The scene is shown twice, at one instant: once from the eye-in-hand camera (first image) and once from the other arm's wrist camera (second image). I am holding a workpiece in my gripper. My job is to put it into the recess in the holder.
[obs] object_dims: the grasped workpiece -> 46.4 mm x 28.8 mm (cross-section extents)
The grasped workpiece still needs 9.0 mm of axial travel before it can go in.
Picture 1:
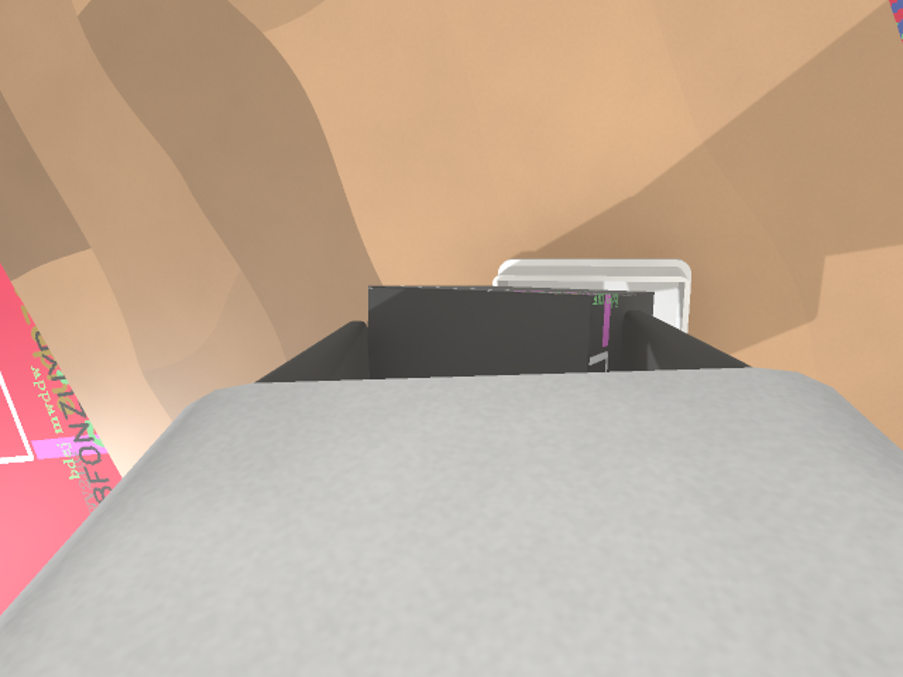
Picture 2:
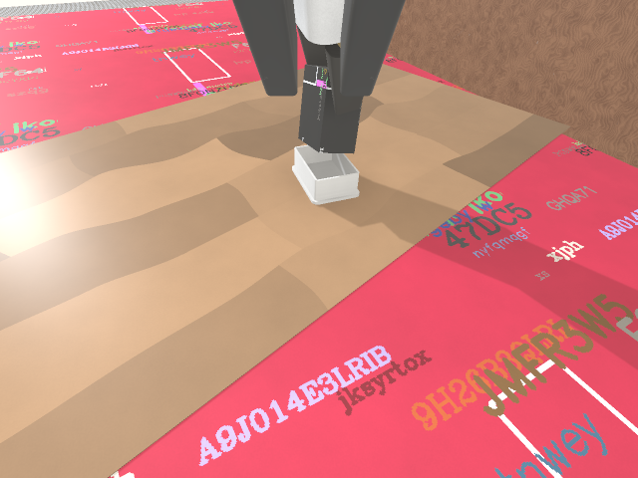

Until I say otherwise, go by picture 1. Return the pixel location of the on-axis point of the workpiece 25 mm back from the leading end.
[527, 350]

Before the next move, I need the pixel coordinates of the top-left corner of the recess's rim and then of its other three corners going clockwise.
[497, 280], [685, 282], [676, 398], [498, 387]

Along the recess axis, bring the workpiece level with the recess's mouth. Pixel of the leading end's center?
[565, 333]

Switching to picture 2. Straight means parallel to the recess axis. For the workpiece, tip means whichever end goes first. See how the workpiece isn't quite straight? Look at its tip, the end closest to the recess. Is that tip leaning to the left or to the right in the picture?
Left

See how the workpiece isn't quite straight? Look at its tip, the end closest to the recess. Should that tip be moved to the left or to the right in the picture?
Right

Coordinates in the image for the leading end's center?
[325, 145]

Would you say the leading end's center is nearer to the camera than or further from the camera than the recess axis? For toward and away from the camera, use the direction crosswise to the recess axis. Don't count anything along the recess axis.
Further

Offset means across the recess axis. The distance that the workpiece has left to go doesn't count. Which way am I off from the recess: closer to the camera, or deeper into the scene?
Deeper into the scene.

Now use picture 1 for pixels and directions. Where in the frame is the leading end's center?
[562, 341]

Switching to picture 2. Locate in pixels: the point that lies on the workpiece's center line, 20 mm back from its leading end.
[328, 119]

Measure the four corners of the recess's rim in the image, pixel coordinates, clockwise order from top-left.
[295, 147], [332, 142], [357, 172], [317, 179]

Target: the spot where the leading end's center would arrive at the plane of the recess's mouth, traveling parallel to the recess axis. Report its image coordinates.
[324, 155]

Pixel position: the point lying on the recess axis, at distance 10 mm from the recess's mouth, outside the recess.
[326, 148]

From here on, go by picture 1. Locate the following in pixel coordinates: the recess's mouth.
[585, 338]

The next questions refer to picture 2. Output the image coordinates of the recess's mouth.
[325, 159]

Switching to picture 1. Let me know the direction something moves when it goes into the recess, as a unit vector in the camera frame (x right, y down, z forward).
[0.28, -0.27, 0.92]

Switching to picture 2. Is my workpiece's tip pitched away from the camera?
No.
